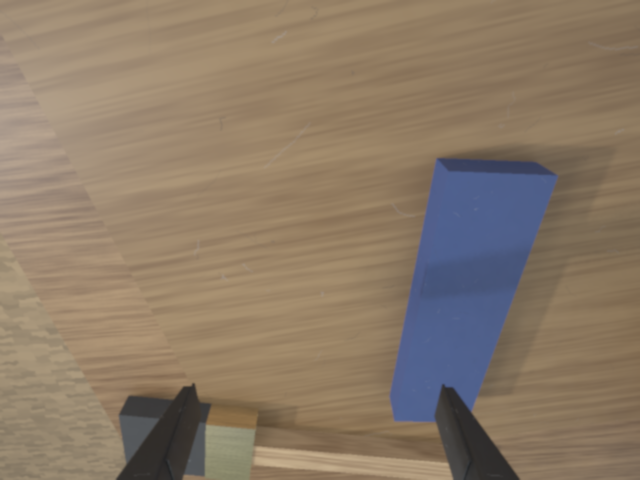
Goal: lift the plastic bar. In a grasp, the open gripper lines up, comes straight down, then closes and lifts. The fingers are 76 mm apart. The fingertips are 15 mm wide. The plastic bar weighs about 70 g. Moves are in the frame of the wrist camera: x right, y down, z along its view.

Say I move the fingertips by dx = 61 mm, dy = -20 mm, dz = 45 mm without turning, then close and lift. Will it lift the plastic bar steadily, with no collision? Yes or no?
Yes

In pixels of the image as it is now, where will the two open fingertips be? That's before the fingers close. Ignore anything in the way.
(370, 310) and (543, 312)
